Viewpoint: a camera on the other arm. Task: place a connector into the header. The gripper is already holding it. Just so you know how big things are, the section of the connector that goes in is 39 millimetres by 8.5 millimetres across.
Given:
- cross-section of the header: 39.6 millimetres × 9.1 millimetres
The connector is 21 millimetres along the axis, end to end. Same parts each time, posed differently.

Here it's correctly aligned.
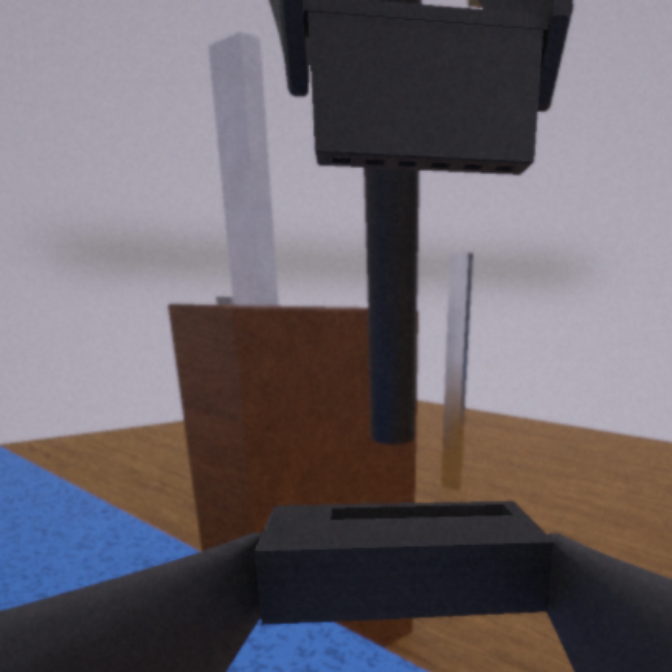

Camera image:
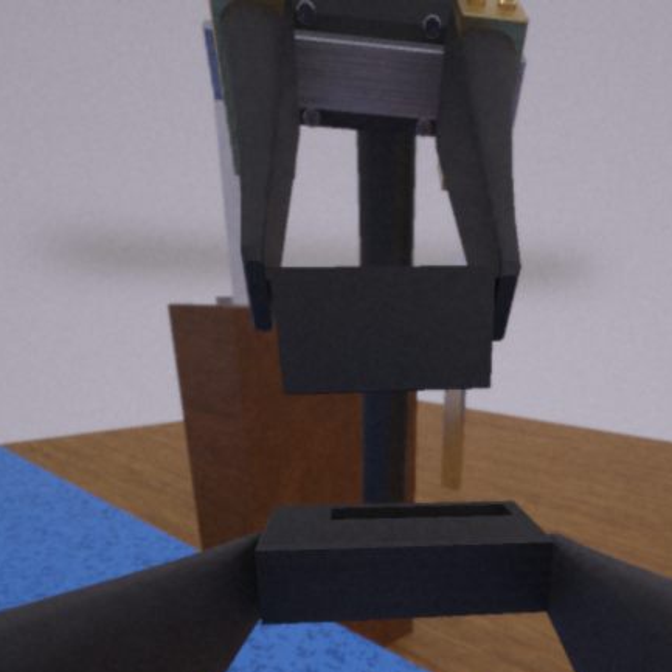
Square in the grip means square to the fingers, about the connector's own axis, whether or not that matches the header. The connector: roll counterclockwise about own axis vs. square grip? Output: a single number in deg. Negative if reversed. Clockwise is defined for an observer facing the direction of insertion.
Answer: 0
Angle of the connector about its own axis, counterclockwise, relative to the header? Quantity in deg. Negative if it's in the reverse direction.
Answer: 0
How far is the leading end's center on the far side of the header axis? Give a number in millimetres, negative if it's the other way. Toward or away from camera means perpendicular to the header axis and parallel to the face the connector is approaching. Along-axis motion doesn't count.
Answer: -7
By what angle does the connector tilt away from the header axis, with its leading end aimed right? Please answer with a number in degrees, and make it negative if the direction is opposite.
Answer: 1
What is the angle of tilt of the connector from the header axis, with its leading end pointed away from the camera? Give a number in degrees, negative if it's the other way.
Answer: 5
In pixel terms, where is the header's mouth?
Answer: (421, 511)

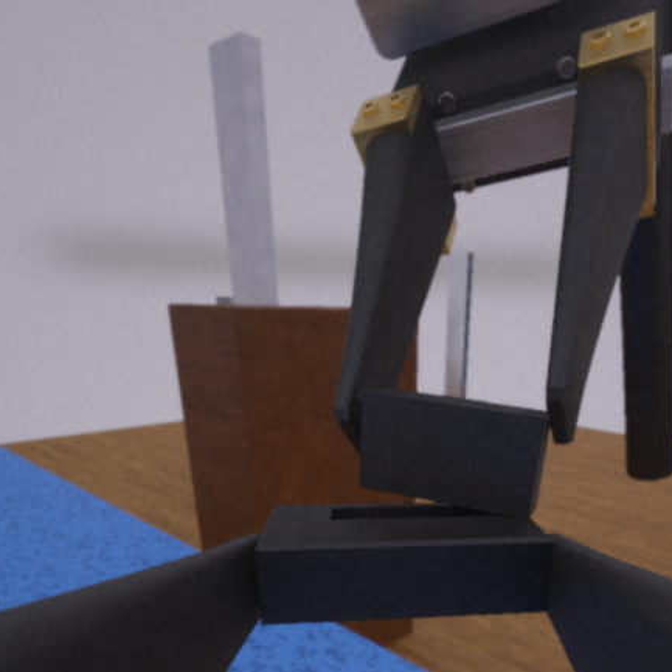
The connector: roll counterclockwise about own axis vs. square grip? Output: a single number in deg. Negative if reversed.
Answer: 0
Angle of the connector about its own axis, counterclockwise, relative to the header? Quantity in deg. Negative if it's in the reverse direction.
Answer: -27
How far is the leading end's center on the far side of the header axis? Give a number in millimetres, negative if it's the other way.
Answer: 2
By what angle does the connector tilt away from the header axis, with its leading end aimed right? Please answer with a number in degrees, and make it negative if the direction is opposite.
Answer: -4
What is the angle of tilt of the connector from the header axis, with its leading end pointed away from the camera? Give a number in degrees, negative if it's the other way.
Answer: 4
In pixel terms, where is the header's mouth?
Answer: (421, 511)

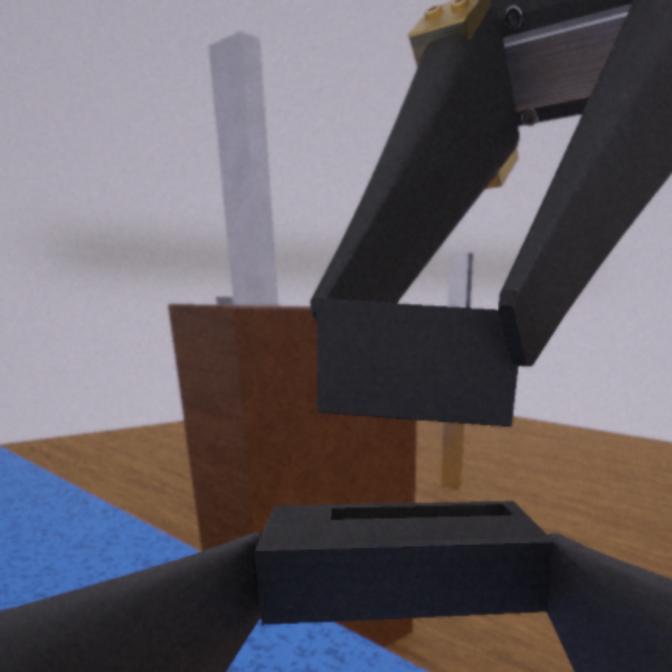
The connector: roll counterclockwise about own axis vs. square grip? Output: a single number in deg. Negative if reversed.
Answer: 25
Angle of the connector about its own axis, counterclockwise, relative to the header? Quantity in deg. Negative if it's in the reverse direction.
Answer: -12
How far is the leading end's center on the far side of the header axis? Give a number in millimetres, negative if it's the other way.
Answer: -2
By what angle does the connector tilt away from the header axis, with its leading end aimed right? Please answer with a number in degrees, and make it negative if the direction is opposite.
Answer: -3
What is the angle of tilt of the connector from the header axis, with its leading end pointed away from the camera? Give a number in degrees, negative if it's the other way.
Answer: 1
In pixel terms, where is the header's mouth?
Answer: (421, 511)

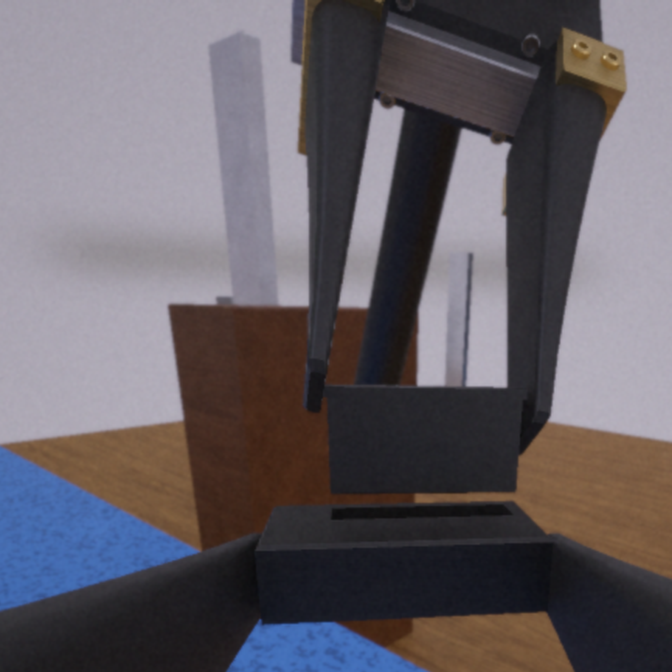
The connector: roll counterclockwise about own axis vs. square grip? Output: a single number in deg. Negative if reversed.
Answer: -1
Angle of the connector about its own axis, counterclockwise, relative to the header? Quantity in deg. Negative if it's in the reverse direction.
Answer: 0
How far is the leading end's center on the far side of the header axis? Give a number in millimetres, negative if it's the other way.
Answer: -2
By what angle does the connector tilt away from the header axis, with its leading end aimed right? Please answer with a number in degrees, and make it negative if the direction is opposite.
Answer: 0
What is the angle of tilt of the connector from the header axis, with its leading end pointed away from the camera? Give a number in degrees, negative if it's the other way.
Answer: -2
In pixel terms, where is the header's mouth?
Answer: (421, 511)

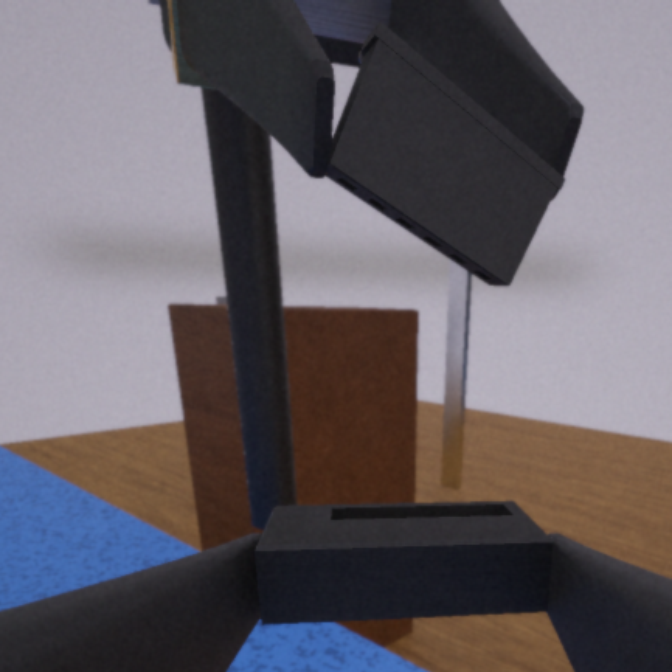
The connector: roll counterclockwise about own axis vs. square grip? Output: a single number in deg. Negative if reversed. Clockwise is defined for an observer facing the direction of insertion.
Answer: -1
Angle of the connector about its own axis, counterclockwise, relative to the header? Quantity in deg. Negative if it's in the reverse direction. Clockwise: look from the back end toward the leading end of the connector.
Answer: 15
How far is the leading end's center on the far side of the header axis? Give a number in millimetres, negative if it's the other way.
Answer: -2
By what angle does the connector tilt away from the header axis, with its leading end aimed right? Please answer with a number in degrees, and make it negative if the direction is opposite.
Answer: -25
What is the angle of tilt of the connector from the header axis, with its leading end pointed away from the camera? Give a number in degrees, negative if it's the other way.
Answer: -5
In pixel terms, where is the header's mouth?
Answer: (421, 511)

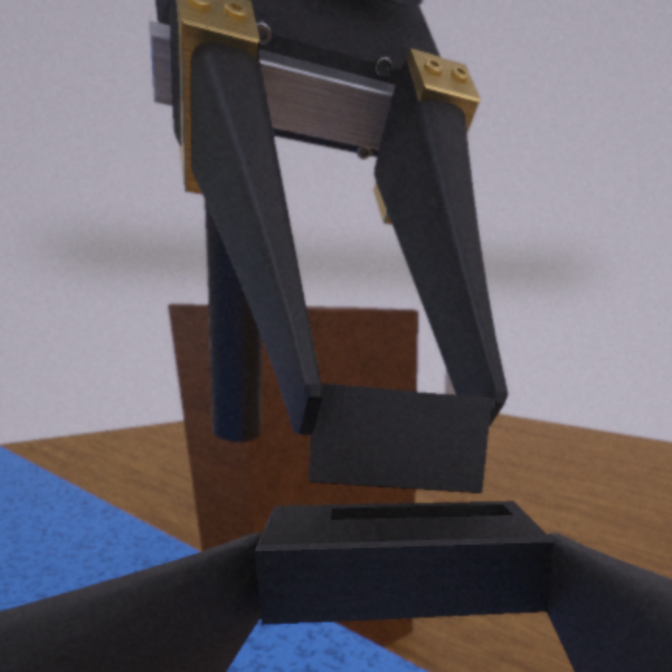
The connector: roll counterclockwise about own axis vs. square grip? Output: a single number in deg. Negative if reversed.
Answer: -18
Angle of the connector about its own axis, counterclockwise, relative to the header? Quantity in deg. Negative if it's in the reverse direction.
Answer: -2
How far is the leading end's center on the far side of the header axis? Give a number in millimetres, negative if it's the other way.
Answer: 7
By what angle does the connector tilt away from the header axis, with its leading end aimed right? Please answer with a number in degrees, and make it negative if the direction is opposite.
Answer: -4
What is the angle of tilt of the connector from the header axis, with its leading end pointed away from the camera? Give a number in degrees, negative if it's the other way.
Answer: -7
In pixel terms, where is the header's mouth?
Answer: (421, 511)
